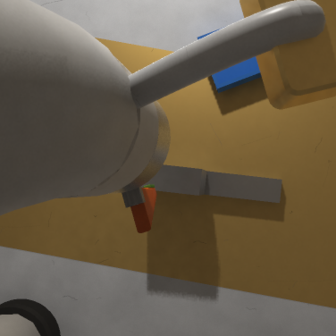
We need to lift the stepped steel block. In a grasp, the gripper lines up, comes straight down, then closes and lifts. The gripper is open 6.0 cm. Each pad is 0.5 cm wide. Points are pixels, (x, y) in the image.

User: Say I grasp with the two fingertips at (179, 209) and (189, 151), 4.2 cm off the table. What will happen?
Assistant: It's held firmly, and lifts cleanly.
